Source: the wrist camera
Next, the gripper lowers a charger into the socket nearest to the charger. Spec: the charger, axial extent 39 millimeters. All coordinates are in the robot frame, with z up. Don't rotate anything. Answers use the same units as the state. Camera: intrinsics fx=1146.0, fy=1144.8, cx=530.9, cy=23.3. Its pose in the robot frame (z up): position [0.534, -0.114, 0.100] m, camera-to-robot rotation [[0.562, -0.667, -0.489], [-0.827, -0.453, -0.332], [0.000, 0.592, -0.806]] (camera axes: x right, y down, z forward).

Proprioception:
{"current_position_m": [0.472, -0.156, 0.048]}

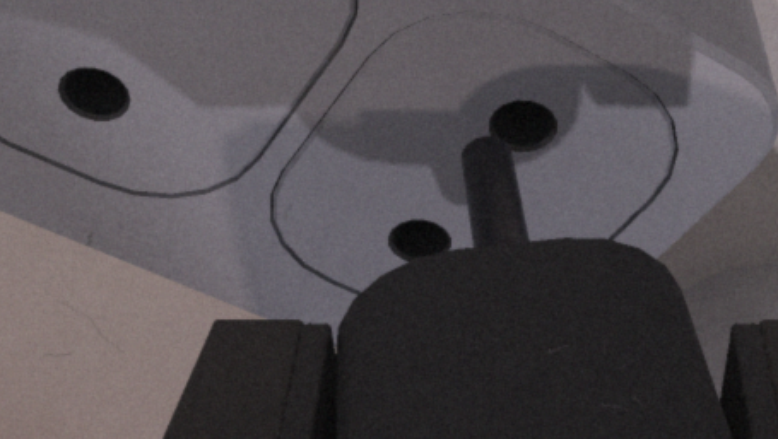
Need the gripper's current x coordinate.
0.472 m
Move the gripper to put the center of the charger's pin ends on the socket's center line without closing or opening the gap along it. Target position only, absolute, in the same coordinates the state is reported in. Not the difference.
[0.468, -0.156, 0.048]
